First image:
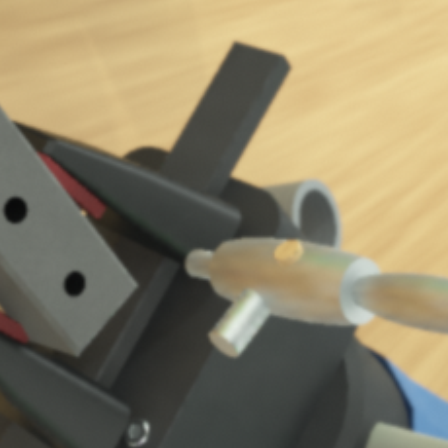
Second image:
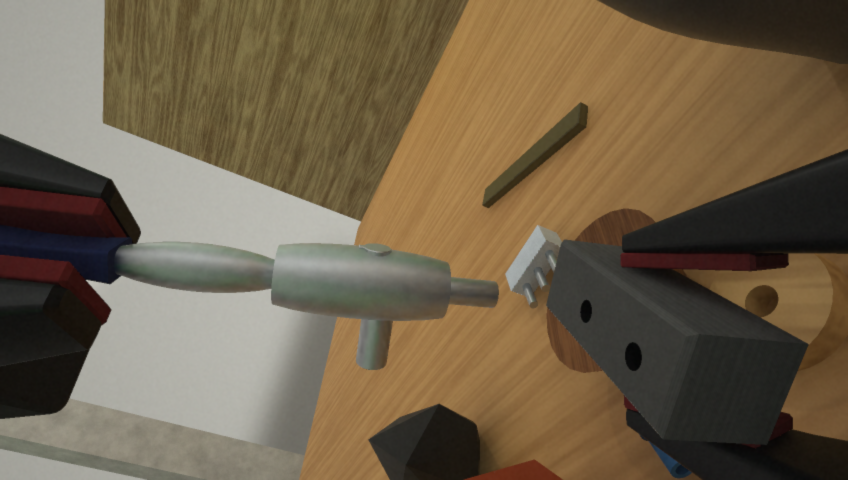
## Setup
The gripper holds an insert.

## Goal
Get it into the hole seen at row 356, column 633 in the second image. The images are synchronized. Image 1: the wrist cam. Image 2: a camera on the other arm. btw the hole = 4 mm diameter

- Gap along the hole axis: 21.8 mm
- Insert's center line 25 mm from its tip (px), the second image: (296, 276)
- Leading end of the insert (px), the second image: (494, 294)

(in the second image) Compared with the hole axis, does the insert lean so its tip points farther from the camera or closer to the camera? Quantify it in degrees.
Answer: 1.8 degrees farther

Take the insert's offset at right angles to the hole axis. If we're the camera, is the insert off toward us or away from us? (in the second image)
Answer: toward us

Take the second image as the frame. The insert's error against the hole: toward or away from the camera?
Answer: Toward

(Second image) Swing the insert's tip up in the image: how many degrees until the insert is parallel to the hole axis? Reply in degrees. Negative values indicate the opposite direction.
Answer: -0.5
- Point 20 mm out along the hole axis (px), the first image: (155, 301)
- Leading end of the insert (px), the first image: (195, 262)
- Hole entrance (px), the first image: (74, 284)
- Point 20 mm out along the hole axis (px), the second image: (497, 345)
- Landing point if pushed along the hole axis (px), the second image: (646, 309)
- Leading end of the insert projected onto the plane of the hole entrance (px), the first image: (104, 249)
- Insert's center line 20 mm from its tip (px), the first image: (310, 282)

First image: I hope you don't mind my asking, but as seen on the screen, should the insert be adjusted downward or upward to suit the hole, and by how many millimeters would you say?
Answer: Downward, 5.8 mm
